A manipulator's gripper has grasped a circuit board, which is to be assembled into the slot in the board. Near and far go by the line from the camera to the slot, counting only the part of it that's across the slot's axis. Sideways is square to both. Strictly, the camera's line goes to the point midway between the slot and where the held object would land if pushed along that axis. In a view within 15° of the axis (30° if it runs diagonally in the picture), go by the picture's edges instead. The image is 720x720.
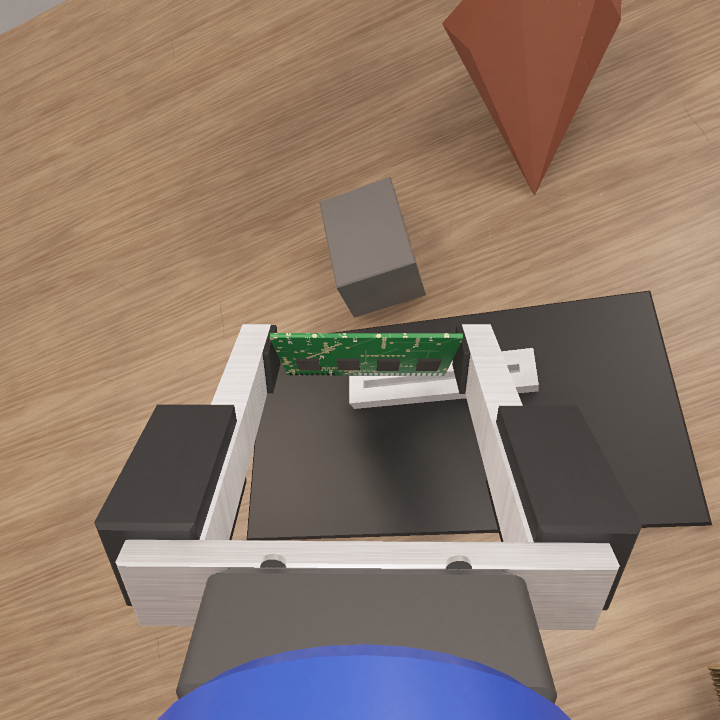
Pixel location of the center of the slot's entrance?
[438, 376]
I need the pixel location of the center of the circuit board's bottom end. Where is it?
[366, 373]
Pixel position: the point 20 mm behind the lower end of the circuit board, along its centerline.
[366, 357]
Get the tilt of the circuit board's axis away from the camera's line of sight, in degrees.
16.8
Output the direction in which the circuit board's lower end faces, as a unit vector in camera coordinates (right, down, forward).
[0.01, 0.32, 0.95]
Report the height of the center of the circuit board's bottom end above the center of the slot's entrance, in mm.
14.5
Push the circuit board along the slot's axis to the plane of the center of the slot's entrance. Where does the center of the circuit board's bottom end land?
[375, 387]
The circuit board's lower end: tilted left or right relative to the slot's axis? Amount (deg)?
11.1° left
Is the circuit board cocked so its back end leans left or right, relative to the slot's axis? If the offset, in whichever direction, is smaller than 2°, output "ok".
right
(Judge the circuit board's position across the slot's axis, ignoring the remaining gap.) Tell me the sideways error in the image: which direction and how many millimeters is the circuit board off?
Left, 24.2 mm
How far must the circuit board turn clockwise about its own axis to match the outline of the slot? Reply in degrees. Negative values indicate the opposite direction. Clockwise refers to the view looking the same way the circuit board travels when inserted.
-1.3
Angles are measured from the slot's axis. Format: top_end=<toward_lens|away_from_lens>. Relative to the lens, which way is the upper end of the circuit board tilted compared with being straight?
top_end=toward_lens
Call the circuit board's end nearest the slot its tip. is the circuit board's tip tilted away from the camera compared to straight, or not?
yes
